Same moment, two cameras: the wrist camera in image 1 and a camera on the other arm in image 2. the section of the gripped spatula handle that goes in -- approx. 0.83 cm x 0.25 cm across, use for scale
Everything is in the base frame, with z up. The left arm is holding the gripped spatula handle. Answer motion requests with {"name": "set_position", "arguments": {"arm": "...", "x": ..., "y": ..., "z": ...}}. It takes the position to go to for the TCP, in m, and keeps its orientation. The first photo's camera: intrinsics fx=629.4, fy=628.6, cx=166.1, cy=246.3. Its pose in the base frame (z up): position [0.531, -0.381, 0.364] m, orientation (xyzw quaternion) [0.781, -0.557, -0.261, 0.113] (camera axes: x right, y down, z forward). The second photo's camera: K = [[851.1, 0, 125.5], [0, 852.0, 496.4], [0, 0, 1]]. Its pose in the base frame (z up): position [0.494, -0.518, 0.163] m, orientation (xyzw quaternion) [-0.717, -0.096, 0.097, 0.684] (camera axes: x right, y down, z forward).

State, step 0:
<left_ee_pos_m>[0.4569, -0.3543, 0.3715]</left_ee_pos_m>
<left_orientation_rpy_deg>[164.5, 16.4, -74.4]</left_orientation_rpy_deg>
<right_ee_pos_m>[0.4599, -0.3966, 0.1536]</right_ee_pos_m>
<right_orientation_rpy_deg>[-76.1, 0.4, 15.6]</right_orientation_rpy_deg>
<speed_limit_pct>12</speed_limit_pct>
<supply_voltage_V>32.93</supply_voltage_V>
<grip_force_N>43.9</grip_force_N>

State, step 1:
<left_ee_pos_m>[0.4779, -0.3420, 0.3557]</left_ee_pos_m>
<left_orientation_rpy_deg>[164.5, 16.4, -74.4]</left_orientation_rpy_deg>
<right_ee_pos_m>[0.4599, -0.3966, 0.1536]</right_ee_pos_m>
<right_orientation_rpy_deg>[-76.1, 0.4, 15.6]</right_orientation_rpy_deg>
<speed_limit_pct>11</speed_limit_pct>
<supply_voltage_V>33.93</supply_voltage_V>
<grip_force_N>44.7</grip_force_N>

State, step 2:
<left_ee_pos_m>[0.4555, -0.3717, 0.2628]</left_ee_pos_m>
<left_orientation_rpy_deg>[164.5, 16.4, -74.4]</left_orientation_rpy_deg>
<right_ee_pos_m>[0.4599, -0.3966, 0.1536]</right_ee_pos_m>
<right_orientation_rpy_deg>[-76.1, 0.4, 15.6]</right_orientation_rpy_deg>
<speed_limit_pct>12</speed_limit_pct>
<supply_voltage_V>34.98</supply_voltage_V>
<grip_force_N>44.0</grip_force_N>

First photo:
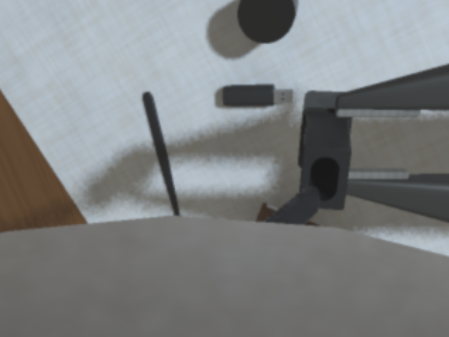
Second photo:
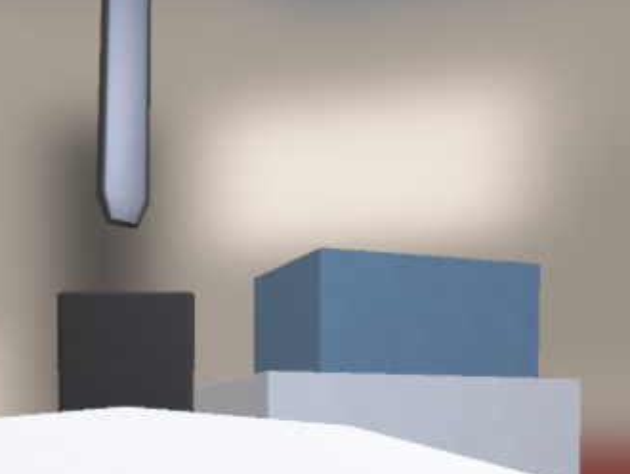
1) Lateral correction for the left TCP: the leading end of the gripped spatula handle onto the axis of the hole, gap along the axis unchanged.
{"name": "set_position", "arguments": {"arm": "left", "x": 0.4565, "y": -0.3734, "z": 0.2627}}
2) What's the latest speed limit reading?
12%
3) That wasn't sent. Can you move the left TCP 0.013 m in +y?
{"name": "set_position", "arguments": {"arm": "left", "x": 0.4555, "y": -0.3587, "z": 0.2628}}
